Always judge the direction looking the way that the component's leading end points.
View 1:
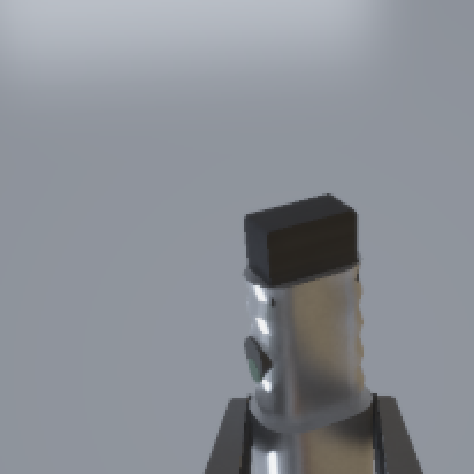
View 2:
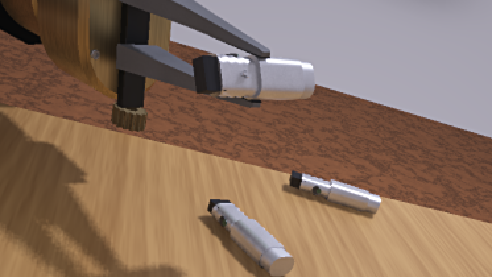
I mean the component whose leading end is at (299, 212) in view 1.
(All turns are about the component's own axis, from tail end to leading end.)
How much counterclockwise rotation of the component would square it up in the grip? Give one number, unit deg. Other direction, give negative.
28

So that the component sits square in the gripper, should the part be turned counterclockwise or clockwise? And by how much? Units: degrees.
counterclockwise, 28 deg
